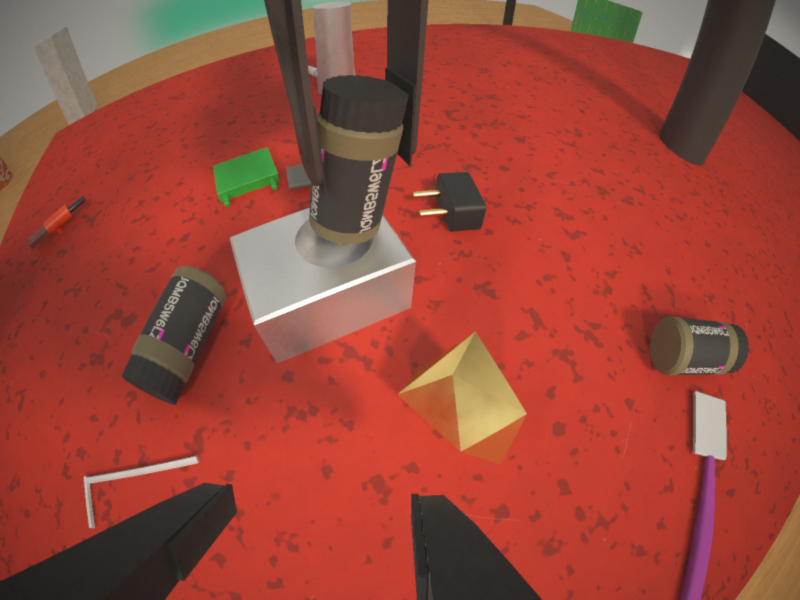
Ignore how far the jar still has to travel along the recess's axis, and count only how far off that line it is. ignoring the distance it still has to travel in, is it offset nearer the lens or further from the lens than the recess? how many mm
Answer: further from the lens, 2.1 mm

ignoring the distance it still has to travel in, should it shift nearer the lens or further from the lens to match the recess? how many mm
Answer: nearer the lens, 2.1 mm

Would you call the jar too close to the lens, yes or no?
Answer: No

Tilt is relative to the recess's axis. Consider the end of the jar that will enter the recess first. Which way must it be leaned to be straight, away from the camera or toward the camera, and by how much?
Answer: Away from the camera, 4°

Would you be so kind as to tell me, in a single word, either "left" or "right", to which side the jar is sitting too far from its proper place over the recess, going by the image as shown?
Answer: right

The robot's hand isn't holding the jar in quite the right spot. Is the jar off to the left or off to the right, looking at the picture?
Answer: It's off to the right.

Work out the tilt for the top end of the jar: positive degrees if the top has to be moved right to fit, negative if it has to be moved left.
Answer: -11°

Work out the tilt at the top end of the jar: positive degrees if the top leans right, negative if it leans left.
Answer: +11°

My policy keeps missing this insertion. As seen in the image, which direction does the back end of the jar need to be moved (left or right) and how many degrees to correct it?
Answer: Left, 11 degrees
